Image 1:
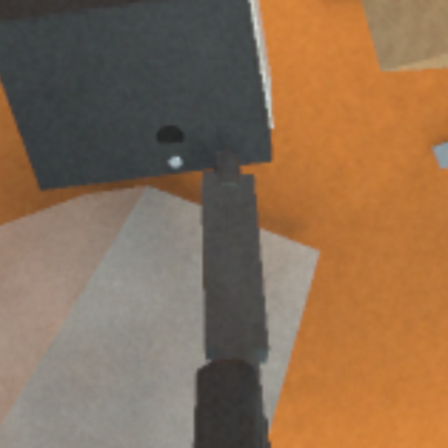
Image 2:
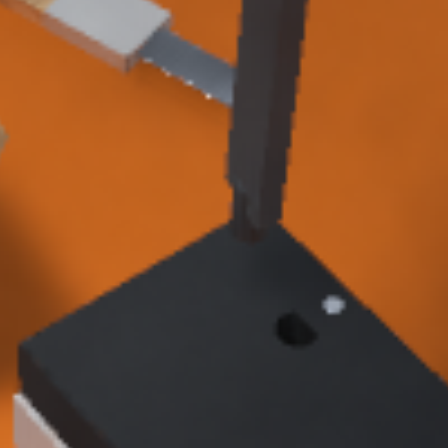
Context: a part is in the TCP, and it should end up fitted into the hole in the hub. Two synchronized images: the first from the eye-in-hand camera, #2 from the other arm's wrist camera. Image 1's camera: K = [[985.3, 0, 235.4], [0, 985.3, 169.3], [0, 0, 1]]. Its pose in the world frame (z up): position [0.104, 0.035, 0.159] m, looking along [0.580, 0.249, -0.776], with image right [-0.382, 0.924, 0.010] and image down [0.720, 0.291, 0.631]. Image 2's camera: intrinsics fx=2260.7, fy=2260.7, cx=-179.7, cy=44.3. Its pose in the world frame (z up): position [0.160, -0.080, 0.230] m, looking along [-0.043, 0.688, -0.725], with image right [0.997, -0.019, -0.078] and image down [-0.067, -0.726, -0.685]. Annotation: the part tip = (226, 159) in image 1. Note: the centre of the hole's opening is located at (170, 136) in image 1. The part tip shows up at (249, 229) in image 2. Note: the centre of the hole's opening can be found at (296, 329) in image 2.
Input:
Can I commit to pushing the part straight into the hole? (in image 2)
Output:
No. Swing the part's tail end 3° to the near side, pivoting on its tip. Twist it 16° counterclockwise, as seen from its tail end. Shift the part 6.1 mm right and 7.0 mm to the near side. Then slide it straight in.
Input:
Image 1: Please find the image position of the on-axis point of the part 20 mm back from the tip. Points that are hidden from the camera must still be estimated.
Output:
(231, 250)
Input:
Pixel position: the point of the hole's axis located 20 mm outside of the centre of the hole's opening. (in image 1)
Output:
(164, 217)
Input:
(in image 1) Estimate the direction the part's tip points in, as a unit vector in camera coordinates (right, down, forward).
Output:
[-0.04, -0.66, 0.75]
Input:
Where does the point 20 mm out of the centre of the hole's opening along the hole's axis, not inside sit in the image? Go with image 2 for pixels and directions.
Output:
(311, 211)
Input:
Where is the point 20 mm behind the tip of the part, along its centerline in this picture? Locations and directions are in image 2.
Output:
(263, 99)
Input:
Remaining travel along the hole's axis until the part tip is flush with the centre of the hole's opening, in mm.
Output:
7.2 mm
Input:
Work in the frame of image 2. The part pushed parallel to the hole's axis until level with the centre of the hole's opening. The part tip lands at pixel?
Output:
(245, 270)
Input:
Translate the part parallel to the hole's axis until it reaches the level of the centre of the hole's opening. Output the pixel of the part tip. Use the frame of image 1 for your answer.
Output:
(226, 132)
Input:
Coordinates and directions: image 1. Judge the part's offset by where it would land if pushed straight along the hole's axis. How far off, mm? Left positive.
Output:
-9.3 mm
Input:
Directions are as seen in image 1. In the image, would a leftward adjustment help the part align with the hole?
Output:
Yes
